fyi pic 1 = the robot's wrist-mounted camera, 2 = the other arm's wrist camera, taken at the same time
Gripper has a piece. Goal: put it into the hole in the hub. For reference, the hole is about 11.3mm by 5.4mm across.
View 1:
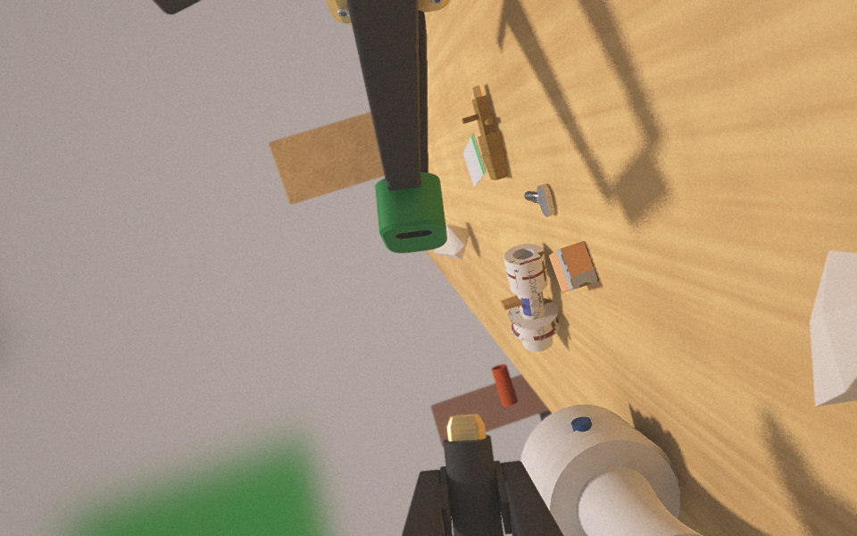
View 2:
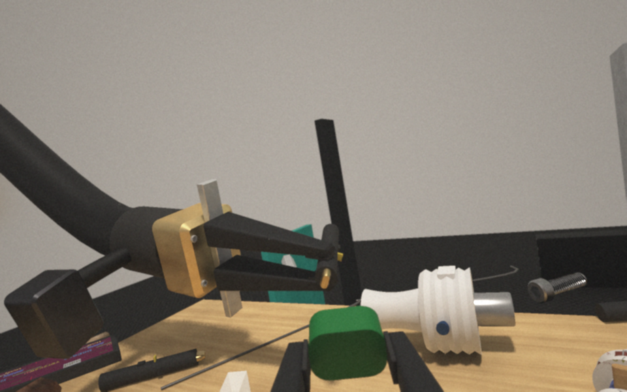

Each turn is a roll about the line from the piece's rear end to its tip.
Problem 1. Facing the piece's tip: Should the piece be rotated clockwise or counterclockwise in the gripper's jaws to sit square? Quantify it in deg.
counterclockwise, 20°
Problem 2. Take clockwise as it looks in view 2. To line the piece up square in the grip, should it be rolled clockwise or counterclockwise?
counterclockwise
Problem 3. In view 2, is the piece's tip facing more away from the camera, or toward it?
toward
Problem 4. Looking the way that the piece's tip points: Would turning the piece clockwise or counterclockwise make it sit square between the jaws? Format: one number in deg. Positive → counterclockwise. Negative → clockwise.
-20
